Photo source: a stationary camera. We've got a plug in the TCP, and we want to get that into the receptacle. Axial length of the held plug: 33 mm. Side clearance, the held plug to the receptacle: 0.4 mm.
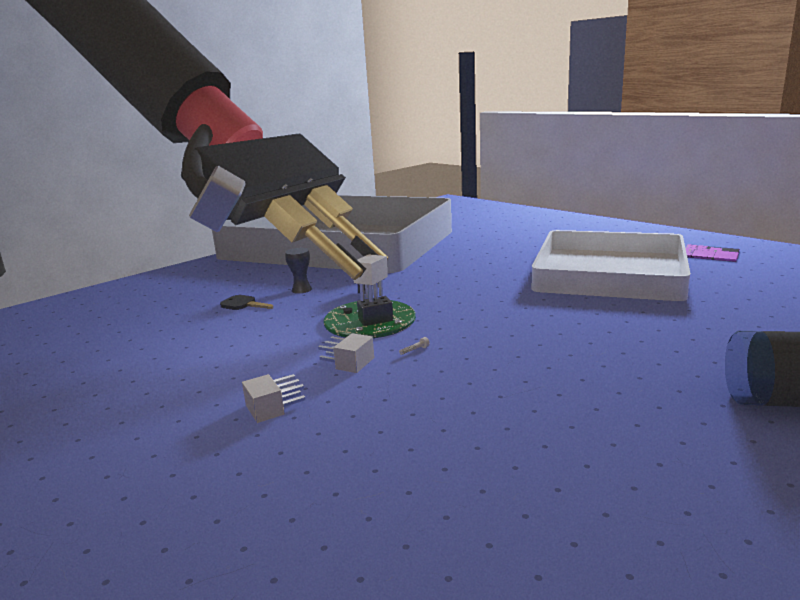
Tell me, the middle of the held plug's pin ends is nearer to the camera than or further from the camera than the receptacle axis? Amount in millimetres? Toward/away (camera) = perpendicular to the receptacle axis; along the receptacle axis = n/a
Can't tell exactly from this view: somewhere between 3.0 mm further and 13.0 mm further. I'd look again from closer, or from another side.
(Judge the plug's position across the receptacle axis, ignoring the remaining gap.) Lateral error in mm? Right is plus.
-1.7 mm
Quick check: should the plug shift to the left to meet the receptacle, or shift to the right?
It should shift to the right.
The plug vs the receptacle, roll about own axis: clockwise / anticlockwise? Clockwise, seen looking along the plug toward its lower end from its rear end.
anticlockwise
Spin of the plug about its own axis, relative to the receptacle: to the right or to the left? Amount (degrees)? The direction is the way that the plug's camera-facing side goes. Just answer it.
43 deg right
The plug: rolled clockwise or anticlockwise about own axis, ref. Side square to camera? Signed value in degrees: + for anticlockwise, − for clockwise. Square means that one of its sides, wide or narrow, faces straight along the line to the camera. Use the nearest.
-31
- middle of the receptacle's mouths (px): [374, 301]
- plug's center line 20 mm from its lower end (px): [370, 274]
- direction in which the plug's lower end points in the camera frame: [0.04, 0.95, 0.31]
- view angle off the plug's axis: 72 deg
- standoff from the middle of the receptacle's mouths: 0.7 mm
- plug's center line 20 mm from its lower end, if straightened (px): [370, 274]
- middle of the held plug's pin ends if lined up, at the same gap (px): [374, 300]
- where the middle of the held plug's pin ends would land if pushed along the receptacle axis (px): [372, 298]
